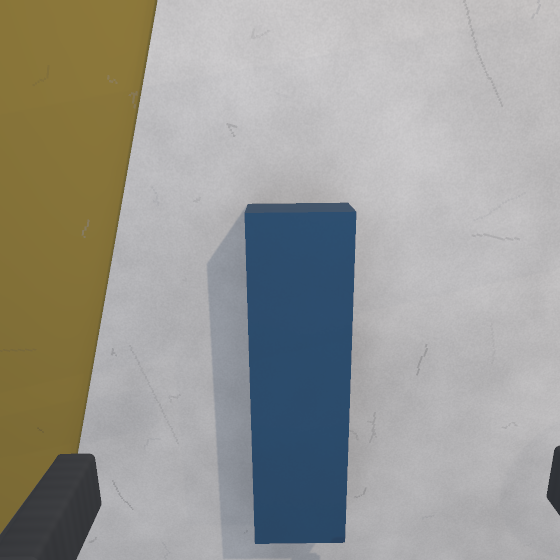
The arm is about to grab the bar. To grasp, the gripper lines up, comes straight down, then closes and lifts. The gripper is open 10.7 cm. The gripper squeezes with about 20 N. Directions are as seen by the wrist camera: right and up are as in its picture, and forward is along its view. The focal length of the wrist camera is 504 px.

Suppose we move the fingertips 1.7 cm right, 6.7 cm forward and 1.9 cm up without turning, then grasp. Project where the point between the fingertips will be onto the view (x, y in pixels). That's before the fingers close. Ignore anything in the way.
(355, 355)

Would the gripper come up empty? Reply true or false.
false
